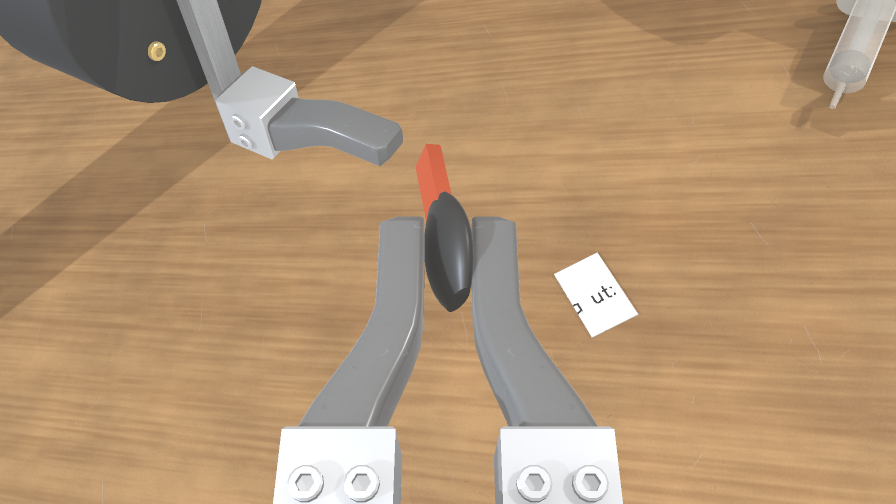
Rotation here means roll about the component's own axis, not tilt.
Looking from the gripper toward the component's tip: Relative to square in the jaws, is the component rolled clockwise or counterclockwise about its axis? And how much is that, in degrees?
19 degrees clockwise

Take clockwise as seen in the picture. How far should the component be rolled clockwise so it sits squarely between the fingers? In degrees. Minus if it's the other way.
-19
